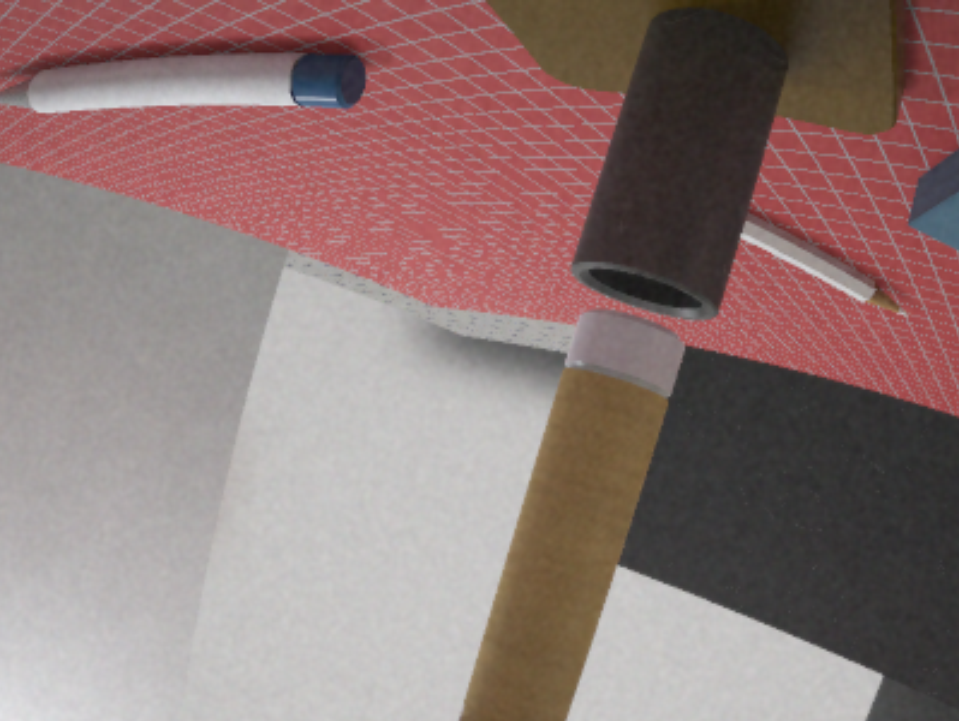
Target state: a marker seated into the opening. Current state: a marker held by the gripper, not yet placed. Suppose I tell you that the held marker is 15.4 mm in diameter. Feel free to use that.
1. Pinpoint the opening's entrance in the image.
(643, 293)
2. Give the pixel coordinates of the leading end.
(634, 325)
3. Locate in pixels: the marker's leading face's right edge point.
(679, 340)
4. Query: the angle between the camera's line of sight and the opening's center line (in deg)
76
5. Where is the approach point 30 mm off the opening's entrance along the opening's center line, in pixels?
(583, 490)
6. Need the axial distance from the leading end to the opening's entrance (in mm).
5
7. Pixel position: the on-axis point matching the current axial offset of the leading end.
(633, 325)
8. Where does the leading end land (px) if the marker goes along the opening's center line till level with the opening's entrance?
(643, 293)
